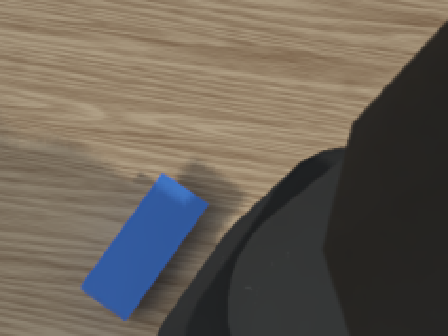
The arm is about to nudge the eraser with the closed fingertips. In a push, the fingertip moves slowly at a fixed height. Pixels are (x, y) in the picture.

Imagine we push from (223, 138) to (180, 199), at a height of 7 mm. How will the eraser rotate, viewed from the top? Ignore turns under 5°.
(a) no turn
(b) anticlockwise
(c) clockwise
a

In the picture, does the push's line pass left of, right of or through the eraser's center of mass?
Through it

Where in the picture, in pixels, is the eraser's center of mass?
(143, 247)

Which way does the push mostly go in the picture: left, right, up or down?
down
